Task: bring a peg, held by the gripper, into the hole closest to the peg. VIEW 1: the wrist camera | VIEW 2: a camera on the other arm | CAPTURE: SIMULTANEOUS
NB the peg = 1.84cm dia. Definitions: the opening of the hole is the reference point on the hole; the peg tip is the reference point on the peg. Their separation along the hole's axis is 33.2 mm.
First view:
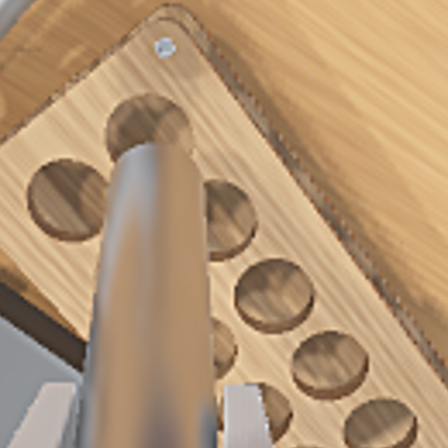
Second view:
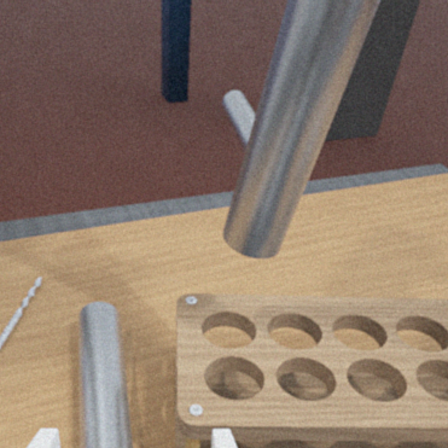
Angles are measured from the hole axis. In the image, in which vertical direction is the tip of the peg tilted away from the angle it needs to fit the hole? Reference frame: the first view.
Up
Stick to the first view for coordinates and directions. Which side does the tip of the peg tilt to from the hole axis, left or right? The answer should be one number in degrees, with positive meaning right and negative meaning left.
-2.8
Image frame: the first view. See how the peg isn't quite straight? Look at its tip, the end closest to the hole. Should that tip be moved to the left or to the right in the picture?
Right
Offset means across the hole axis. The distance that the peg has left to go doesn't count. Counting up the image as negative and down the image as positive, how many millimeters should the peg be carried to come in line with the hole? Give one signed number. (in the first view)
-1.4 mm
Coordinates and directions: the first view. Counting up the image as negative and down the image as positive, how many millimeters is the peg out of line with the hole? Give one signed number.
+1.4 mm
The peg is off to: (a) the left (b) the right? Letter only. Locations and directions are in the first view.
b
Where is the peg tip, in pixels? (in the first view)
x=156, y=188
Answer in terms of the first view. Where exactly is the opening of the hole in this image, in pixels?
x=149, y=139
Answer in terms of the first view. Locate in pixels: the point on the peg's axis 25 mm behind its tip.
x=154, y=250
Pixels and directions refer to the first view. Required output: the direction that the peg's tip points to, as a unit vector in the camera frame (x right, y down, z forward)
[-0.07, -0.60, 0.79]
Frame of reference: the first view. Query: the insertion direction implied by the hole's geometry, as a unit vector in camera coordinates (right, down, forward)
[-0.02, -0.48, 0.88]
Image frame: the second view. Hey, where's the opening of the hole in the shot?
x=229, y=329
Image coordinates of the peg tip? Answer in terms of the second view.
x=251, y=239
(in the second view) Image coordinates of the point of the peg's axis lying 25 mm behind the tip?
x=280, y=156
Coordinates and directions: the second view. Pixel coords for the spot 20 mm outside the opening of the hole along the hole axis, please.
x=235, y=281
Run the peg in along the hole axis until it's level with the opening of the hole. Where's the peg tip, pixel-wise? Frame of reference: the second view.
x=238, y=325
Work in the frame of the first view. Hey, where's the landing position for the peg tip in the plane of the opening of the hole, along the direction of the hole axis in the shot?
x=167, y=146
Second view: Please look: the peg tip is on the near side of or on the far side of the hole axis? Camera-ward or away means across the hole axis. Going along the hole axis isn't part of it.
Far side
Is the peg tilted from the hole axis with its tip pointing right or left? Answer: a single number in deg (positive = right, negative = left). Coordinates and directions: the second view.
-9.0
